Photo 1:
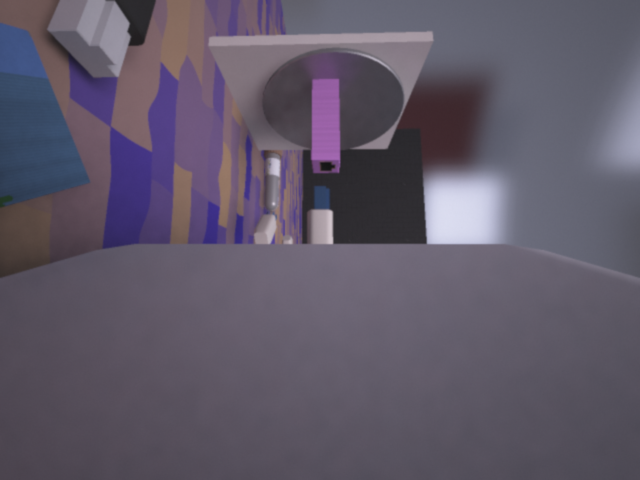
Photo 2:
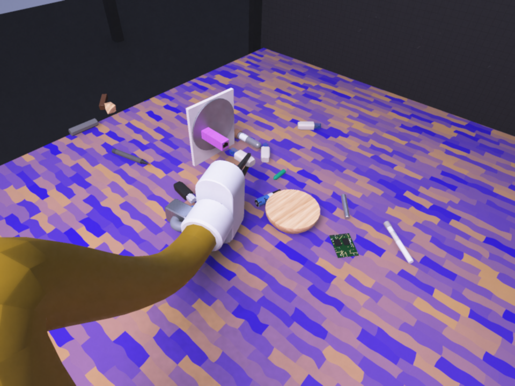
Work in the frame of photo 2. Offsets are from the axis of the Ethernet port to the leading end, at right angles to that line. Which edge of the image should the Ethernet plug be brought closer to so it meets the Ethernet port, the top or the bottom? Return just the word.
top
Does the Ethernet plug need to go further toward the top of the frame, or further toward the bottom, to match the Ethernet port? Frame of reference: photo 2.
Further toward the top
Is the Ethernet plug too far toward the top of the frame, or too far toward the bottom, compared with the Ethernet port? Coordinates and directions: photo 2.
Too far toward the bottom
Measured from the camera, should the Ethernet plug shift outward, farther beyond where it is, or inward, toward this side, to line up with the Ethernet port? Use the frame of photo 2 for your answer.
Inward
